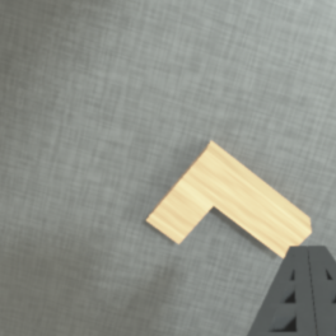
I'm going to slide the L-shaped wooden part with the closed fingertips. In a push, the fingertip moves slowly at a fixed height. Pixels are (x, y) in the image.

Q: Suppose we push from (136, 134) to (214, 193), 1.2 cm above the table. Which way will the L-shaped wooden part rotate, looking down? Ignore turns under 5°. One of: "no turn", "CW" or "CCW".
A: no turn
